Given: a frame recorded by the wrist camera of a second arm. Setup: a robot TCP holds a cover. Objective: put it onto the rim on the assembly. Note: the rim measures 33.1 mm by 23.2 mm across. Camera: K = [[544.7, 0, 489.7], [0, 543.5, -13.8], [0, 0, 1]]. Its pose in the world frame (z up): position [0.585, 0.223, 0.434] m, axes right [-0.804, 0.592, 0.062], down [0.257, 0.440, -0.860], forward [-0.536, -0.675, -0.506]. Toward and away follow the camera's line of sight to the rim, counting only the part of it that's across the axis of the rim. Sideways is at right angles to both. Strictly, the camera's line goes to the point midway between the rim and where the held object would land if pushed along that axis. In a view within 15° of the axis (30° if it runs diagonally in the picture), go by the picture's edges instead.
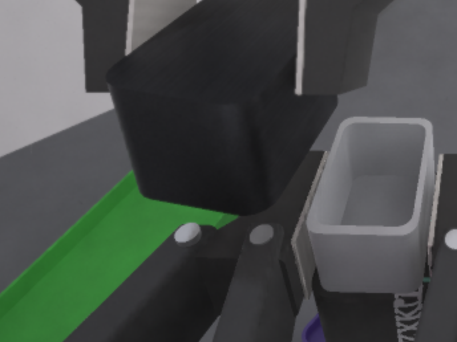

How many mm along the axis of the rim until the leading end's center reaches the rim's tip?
13.4 mm
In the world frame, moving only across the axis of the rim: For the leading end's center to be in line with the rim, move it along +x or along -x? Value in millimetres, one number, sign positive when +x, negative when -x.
-21.8
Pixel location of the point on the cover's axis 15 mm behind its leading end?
[240, 80]
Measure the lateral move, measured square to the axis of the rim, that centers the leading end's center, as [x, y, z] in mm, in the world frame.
[-21.8, 11.3, 1.1]
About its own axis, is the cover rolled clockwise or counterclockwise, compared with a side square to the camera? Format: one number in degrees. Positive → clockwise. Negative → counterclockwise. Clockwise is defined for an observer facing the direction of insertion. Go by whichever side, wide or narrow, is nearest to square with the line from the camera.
35
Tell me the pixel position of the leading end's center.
[249, 138]
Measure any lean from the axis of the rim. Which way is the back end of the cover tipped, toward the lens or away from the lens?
Away from the lens
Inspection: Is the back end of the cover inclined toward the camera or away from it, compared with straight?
The back end is inclined 2° away from the camera.
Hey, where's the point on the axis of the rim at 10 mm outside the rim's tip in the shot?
[371, 137]
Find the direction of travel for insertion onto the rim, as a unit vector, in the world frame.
[-0.04, 0.03, -1.00]
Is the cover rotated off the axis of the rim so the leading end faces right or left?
left
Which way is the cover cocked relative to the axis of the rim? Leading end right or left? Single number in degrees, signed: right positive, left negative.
-5
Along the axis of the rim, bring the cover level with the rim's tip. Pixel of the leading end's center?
[262, 182]
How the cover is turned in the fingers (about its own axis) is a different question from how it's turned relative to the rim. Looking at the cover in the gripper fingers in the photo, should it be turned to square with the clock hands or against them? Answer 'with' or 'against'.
against
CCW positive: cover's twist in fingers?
-8°
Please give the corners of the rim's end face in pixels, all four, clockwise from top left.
[342, 116], [433, 118], [416, 235], [301, 233]
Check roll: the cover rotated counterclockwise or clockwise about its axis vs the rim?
clockwise
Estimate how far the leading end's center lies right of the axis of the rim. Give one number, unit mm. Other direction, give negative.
-23.8
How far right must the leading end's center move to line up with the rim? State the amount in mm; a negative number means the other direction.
23.8
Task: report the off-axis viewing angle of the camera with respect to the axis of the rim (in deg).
42
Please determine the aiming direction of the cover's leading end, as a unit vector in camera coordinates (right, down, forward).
[-0.08, 0.89, 0.45]
